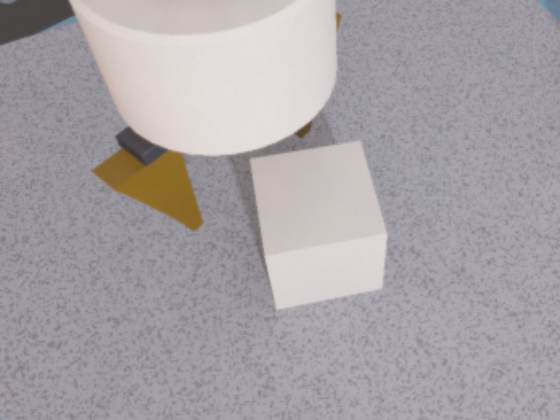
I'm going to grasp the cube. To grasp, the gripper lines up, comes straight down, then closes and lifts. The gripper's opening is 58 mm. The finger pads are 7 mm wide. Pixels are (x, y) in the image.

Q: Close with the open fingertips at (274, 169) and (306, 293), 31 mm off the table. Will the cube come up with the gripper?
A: Yes.
